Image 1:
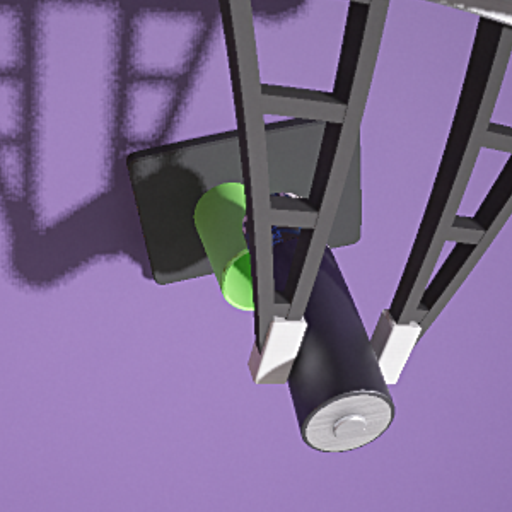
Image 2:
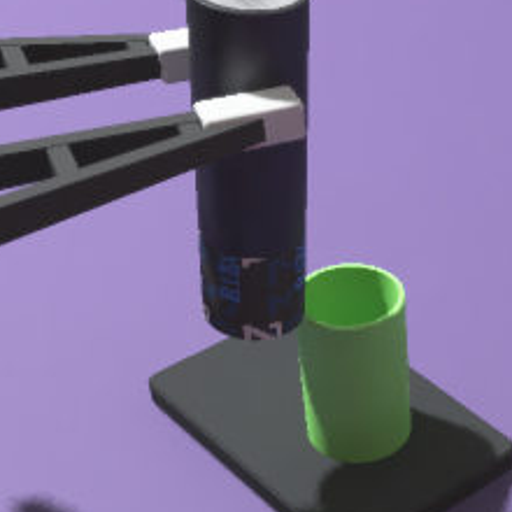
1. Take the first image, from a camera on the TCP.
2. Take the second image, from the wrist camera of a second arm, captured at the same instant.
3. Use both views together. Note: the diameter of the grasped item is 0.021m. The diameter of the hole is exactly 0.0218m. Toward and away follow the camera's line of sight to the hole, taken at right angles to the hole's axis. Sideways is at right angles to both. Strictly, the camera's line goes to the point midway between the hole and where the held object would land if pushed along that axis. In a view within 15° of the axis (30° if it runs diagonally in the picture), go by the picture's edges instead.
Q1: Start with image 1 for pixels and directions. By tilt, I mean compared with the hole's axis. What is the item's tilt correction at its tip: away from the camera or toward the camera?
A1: The tip needs 2° away from the camera.
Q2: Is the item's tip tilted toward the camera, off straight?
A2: Yes.
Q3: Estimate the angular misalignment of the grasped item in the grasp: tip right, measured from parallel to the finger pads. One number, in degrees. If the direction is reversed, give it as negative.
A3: 3
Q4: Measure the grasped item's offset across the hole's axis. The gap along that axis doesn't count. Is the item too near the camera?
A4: Yes
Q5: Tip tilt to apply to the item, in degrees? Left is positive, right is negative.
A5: +5°
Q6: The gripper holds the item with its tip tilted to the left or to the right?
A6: The tip is tilted to the right.
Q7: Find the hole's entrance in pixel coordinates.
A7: (259, 279)
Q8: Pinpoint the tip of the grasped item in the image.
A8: (278, 222)
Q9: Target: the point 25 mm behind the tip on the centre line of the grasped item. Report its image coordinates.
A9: (300, 281)
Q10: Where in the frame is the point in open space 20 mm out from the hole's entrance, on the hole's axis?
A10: (278, 321)
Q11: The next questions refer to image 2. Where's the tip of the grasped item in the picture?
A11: (254, 310)
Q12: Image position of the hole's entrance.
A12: (349, 295)
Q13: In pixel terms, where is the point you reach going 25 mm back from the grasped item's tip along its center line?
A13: (252, 209)
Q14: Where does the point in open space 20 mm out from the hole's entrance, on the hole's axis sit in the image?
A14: (342, 215)
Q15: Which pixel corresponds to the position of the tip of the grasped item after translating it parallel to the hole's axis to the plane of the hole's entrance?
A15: (255, 318)
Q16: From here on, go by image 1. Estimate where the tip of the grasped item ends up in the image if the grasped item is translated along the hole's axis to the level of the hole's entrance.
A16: (275, 219)
